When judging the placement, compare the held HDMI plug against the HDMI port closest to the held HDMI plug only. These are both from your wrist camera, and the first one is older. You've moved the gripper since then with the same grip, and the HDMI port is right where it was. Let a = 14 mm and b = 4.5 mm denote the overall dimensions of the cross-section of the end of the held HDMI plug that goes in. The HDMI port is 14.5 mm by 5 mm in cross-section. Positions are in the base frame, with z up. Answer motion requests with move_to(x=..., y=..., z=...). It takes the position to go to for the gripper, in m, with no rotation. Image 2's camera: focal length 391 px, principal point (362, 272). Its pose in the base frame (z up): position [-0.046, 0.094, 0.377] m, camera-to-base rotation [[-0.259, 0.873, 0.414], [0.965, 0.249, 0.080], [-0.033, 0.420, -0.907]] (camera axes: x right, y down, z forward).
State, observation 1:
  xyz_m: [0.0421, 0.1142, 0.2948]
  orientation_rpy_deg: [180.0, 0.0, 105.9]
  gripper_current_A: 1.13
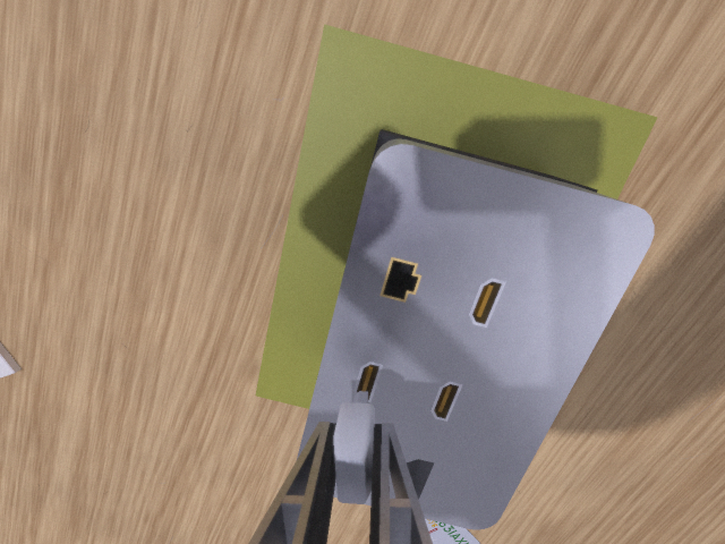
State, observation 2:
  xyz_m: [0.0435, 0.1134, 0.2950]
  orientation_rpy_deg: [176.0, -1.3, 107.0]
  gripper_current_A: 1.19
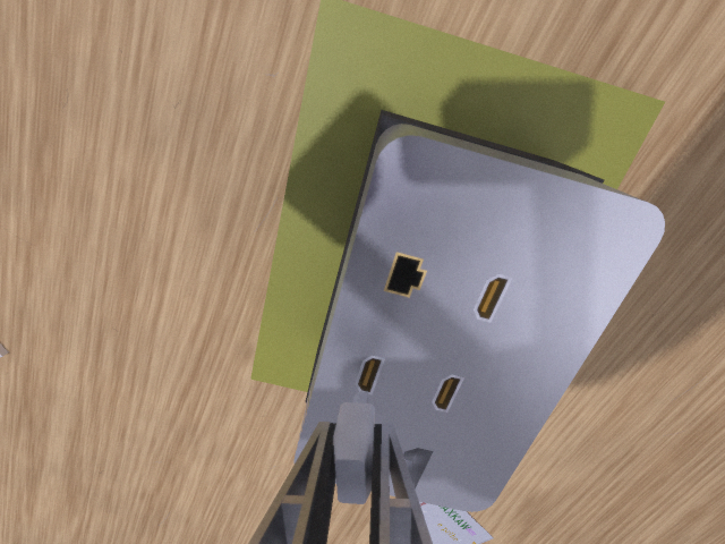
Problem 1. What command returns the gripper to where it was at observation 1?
move_to(x=0.0421, y=0.1142, z=0.2948)
